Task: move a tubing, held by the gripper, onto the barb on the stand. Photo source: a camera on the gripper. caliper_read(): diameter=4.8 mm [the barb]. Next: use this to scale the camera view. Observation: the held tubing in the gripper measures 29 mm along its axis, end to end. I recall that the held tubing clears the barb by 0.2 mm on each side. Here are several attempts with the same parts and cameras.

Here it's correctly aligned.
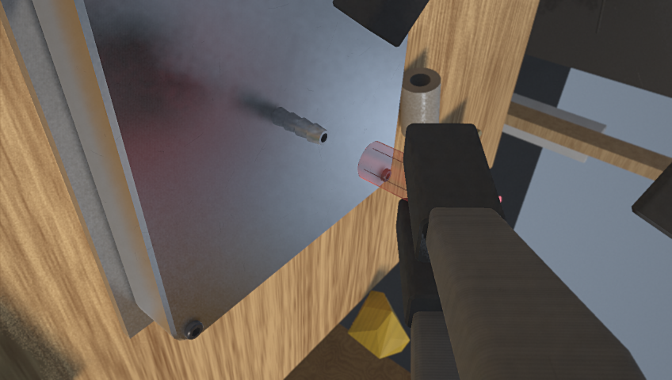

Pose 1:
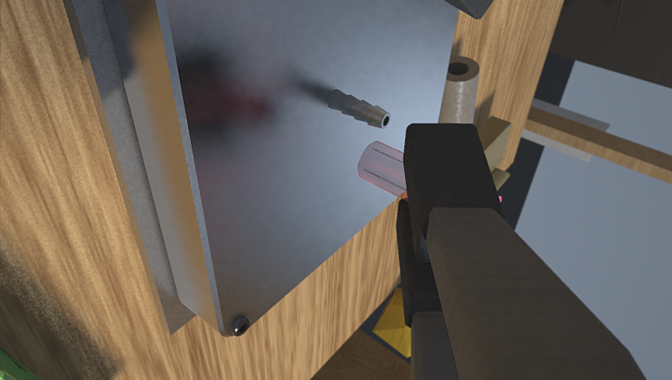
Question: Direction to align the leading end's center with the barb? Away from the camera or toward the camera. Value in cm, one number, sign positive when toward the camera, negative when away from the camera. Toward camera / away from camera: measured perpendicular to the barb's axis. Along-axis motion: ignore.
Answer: -0.01
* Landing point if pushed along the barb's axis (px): (368, 159)

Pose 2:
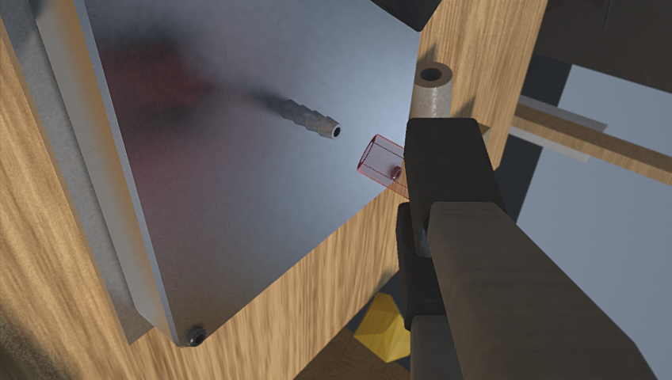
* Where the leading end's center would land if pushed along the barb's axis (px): (335, 137)

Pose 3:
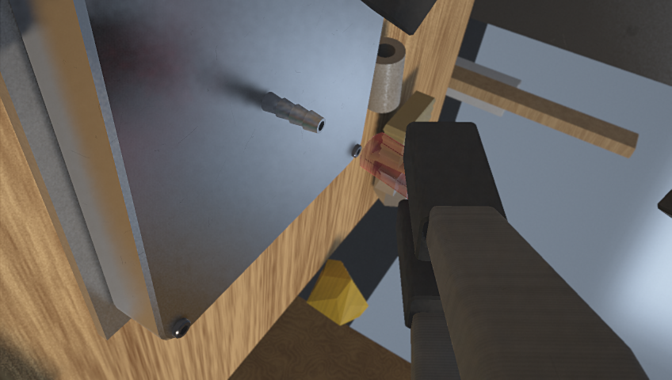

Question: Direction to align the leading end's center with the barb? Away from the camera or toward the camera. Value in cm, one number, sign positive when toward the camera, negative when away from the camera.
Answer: 0.30
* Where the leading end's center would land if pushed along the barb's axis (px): (325, 128)

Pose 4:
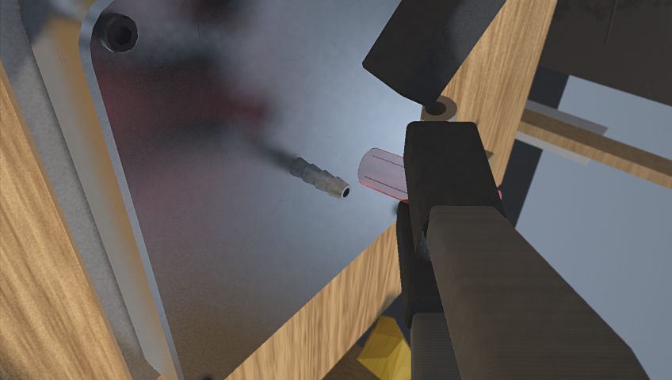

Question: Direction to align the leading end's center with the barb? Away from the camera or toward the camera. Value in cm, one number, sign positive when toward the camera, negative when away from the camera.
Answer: 0.30
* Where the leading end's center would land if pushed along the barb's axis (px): (367, 165)
